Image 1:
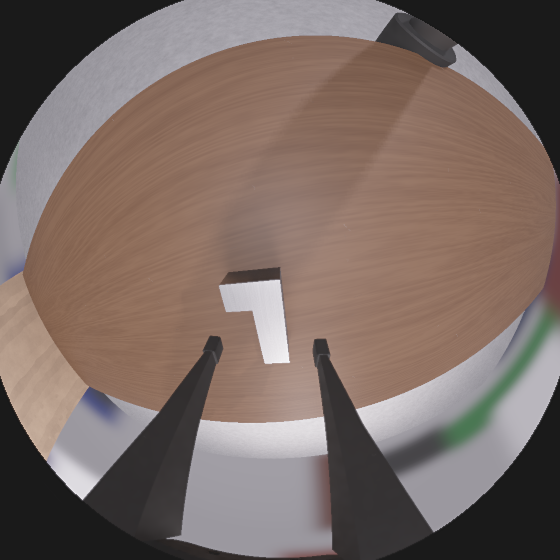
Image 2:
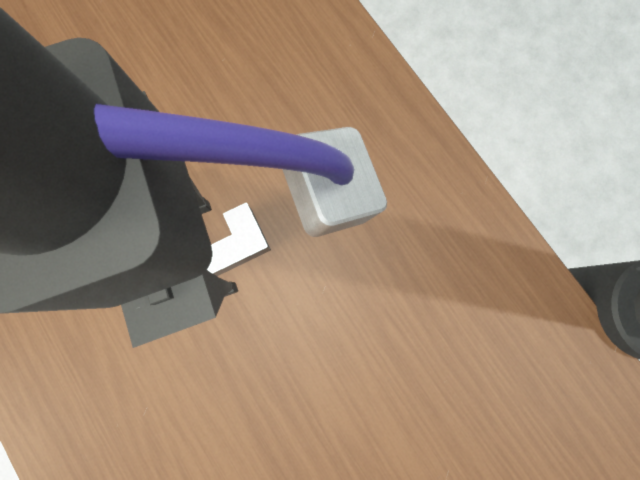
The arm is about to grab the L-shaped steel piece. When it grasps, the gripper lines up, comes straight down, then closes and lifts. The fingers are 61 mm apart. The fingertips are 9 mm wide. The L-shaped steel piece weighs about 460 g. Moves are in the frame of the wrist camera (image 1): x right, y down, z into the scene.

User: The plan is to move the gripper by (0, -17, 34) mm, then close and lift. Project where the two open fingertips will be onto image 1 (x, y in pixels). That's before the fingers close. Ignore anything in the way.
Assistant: (233, 310) and (306, 311)

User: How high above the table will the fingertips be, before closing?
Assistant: 11 mm

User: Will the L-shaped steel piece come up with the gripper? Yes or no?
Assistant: Yes

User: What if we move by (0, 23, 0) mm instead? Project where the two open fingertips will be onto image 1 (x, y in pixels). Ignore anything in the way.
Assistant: (224, 372) and (311, 375)

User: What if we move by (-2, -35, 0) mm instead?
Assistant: (216, 291) and (310, 292)

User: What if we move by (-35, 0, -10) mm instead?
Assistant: (172, 342) and (258, 351)

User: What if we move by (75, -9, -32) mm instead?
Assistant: (351, 346) and (434, 333)

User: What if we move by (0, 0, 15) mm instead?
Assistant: (227, 336) and (309, 338)

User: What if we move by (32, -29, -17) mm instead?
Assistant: (266, 304) and (371, 303)
